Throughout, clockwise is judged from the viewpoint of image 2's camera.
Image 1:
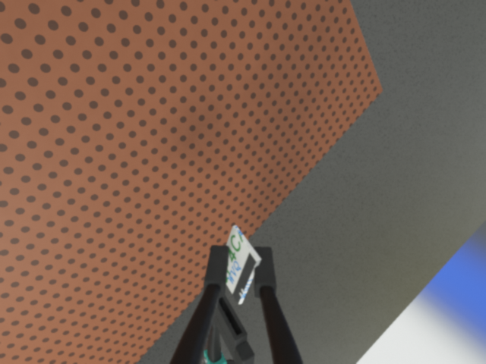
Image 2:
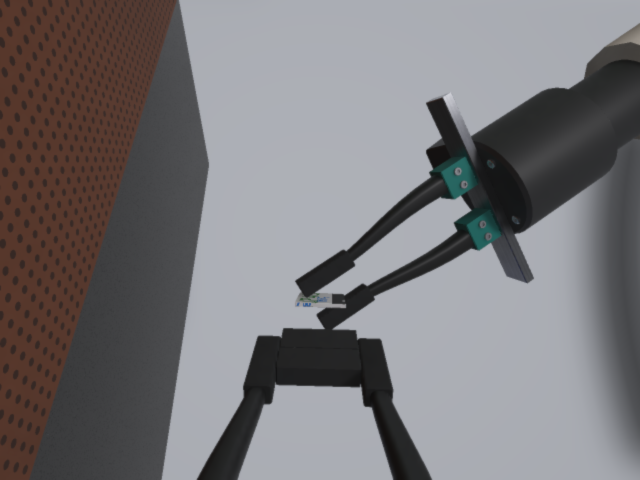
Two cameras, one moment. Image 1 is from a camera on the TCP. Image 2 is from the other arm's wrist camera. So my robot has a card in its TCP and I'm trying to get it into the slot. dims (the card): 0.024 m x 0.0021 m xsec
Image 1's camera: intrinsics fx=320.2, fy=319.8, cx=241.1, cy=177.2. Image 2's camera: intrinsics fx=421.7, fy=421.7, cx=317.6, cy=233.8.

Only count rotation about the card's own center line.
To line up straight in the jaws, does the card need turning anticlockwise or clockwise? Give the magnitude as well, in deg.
anticlockwise, 32 degrees

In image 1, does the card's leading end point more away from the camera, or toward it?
away
